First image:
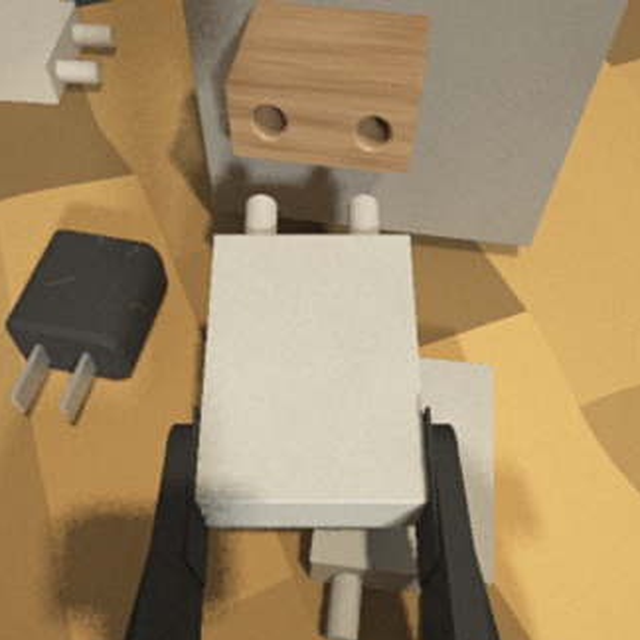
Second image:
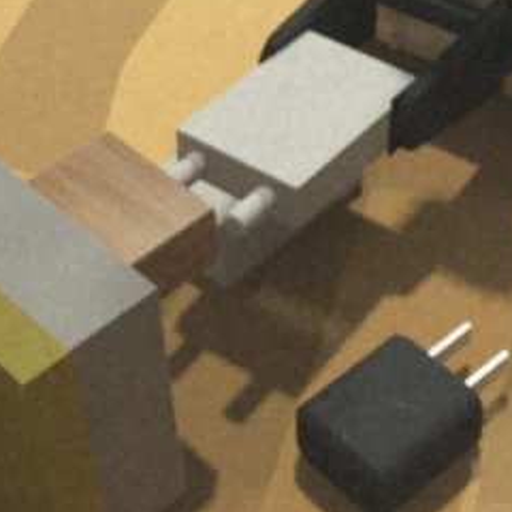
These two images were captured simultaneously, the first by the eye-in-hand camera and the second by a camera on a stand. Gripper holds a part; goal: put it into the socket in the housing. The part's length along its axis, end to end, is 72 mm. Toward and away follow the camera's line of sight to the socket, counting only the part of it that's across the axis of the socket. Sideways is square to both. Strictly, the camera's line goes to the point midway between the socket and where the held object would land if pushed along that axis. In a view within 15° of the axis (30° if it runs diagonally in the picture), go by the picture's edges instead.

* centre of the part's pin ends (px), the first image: (312,205)
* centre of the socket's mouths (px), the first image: (320,128)
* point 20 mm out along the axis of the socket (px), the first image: (305,194)
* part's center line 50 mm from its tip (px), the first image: (312,407)
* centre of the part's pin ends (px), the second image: (197,208)
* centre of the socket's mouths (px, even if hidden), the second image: (162,194)
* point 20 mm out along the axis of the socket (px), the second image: (225,152)
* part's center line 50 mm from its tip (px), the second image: (318,110)
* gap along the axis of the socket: 9.5 mm
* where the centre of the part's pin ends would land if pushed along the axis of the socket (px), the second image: (168,228)
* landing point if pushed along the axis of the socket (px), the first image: (318,175)

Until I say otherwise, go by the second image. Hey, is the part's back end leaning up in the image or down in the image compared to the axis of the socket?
up

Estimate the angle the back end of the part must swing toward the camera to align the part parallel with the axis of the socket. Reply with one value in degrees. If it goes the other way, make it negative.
9

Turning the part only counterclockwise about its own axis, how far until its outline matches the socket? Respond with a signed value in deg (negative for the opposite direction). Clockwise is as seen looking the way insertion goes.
0

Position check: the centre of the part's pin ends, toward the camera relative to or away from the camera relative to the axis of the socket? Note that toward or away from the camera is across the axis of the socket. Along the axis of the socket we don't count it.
away

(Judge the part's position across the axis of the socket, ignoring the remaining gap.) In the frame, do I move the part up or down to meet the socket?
up

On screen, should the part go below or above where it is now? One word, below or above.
above
